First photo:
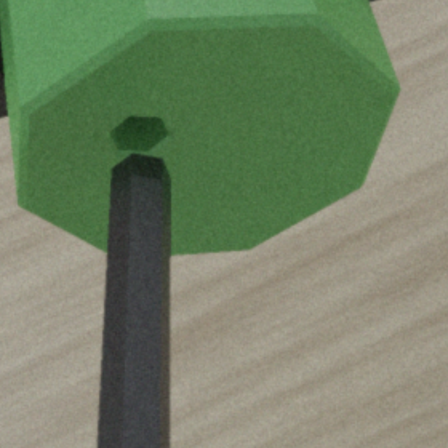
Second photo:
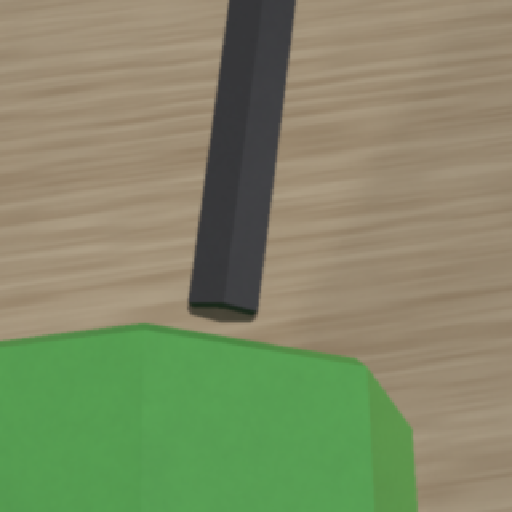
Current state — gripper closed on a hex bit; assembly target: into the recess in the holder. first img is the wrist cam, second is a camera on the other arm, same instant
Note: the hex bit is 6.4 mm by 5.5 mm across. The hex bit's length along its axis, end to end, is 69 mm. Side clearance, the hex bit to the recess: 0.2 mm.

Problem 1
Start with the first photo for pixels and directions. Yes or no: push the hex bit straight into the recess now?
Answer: No. Swing the hex bit's tail end 9° to the right and 8° further from the camera, pivoting on its leading end. Shift the hex bit 0.1 cm to the right and 0.2 cm further from the camera. Then push it straight in.
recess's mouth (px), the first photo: (139, 137)
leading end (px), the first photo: (141, 171)
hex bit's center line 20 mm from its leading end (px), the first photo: (137, 324)
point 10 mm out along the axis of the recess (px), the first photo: (153, 211)
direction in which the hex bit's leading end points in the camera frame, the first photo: [0.00, -0.71, 0.71]
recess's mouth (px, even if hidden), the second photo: (218, 392)
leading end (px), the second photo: (221, 315)
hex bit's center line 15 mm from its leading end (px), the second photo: (244, 138)
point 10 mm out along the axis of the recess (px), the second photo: (217, 275)
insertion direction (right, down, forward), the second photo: [-0.02, 0.93, -0.38]
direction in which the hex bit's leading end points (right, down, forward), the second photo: [-0.14, 0.97, -0.21]
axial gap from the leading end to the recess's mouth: 0.6 cm
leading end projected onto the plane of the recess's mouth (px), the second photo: (221, 385)
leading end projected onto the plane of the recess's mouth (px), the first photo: (133, 128)
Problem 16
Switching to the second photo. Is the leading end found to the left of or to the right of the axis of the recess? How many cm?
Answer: 0.0 cm
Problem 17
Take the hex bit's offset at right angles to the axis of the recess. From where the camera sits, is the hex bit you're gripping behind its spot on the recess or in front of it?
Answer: In front
